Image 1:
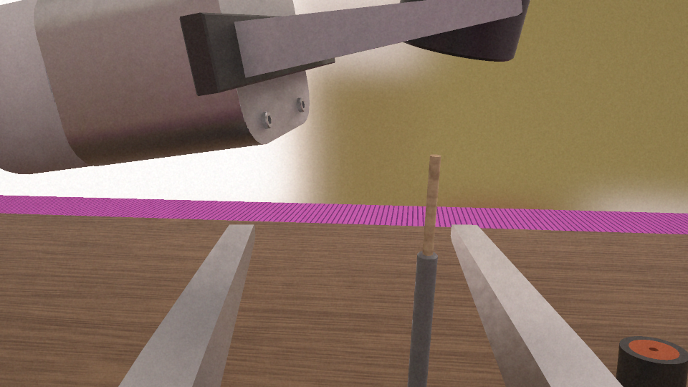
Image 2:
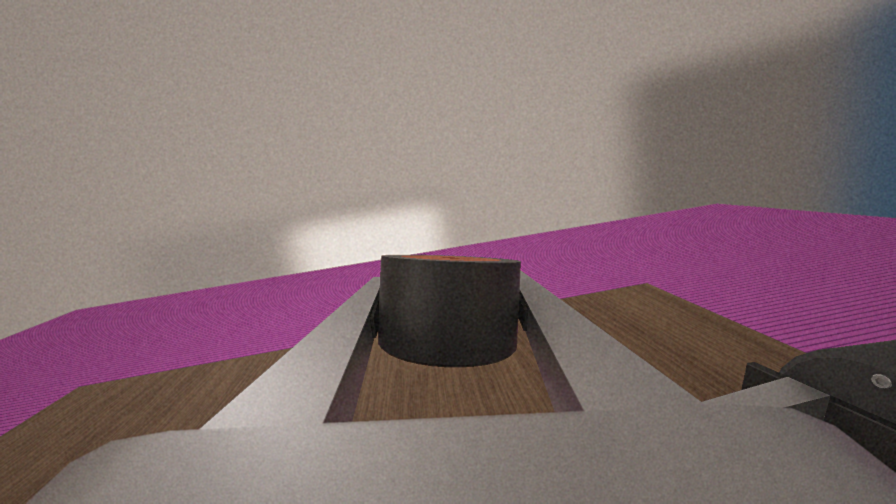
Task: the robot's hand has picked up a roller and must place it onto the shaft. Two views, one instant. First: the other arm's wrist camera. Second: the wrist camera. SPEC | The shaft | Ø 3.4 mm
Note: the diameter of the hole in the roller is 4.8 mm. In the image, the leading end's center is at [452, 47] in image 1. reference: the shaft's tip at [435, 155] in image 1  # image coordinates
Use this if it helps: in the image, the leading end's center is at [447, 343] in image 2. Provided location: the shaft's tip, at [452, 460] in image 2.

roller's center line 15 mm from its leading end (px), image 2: [449, 285]
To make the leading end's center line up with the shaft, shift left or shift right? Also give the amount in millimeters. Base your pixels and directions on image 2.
0.0 mm
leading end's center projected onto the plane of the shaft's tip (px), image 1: [443, 156]
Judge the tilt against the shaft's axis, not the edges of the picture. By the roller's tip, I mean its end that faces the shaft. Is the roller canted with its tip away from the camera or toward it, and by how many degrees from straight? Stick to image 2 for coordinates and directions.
Tip toward the camera, 8.7°
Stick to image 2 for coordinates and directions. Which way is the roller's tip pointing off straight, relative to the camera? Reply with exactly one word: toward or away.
toward
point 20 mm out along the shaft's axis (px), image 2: [449, 392]
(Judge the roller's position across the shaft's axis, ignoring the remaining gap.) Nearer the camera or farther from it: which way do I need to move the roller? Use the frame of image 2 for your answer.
Nearer the camera.
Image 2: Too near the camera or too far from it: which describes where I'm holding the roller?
Too far from it.
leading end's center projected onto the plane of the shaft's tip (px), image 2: [452, 453]
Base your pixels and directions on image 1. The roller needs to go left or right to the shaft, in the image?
Left
